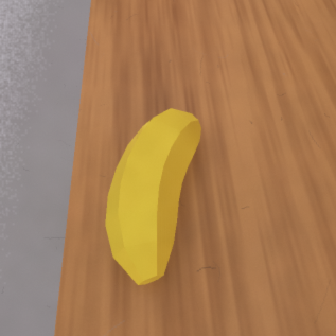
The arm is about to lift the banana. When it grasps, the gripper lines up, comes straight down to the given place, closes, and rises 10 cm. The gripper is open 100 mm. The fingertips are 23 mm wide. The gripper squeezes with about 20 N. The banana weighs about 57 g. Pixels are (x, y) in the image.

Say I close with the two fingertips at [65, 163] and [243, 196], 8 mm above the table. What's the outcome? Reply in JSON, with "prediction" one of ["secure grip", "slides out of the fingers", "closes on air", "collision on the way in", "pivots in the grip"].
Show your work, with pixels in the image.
Way in: clear.
The fingers overlap it by 23 mm from their tips.
Width at the pads: 36 mm
Once gripped, the pads press on it about 5° from head-on.
Weight: about 57 g
Center of mass: [154, 178], 4 mm horizontally from the middle of where it's gripped
The pads can hold that.
Answer: {"prediction": "secure grip"}
